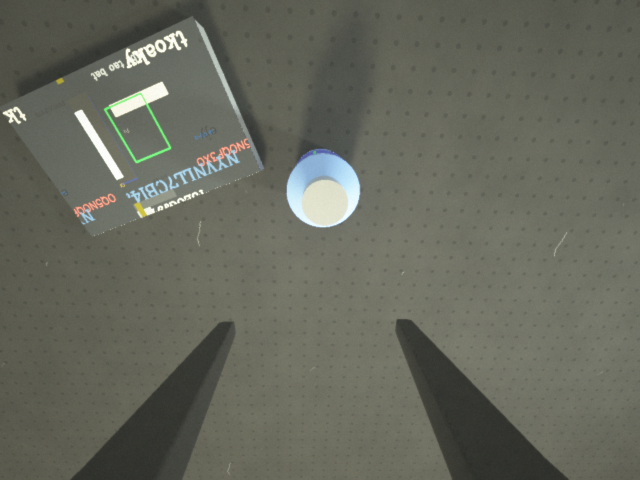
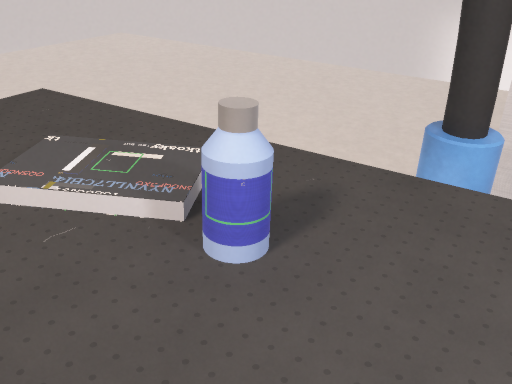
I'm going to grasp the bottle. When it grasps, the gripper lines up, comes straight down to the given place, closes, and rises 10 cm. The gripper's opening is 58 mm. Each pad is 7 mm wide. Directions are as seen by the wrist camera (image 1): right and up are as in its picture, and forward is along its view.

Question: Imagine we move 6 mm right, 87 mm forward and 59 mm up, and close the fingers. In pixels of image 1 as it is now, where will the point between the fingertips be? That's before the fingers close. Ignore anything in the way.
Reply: (326, 199)

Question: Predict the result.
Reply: It's held firmly, and lifts cleanly.

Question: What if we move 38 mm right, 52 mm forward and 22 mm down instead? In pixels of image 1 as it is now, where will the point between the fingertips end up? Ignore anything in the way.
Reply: (385, 337)

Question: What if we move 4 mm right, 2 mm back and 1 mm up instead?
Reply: (326, 325)

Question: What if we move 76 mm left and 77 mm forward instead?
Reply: (200, 288)

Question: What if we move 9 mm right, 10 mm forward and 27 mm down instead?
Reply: (338, 385)
